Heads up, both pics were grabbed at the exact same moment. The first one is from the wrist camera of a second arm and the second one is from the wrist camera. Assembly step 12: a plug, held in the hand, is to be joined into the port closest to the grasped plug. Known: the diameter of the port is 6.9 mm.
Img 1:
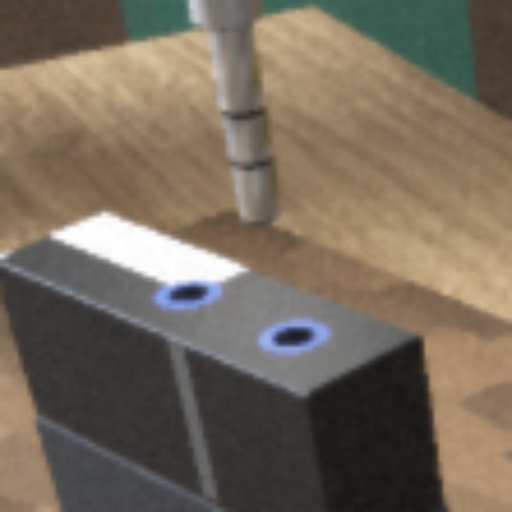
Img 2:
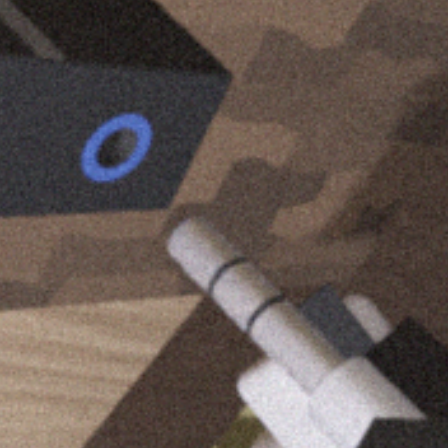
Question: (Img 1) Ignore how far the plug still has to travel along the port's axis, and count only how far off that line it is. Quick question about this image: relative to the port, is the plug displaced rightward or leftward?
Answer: It's displaced leftward.
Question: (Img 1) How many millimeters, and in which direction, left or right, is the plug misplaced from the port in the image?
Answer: 1.4 mm, left
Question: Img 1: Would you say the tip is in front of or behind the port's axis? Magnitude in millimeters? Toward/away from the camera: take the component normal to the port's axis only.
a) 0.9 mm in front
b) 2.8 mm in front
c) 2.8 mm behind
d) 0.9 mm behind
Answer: c
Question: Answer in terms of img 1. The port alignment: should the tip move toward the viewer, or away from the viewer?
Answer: toward
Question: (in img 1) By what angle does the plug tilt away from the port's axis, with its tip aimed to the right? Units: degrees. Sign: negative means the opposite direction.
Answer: -1
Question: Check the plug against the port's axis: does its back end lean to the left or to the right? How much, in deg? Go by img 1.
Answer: 1 degree right
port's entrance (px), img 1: (294, 336)
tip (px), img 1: (262, 219)
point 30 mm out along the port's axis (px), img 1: (259, 151)
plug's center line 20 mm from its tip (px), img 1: (240, 88)
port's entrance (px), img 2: (117, 148)
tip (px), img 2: (184, 232)
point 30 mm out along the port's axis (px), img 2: (253, 290)
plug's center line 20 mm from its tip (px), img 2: (283, 333)
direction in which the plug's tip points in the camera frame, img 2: [-0.67, -0.67, 0.32]
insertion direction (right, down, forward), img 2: [-0.66, -0.68, 0.33]
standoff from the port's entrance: 18.6 mm
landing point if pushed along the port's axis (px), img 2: (100, 145)
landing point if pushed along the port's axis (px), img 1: (283, 330)
